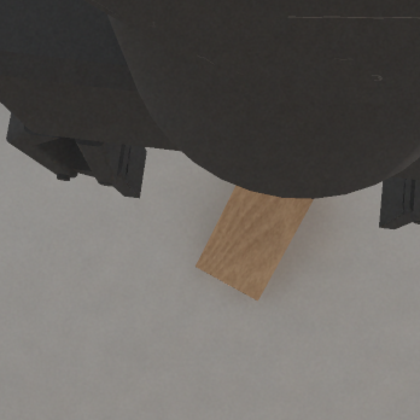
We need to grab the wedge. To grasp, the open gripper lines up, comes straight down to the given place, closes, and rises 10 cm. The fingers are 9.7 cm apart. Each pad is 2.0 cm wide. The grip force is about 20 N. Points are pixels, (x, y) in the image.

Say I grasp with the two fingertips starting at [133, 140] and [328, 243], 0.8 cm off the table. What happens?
It's held firmly, and lifts cleanly.
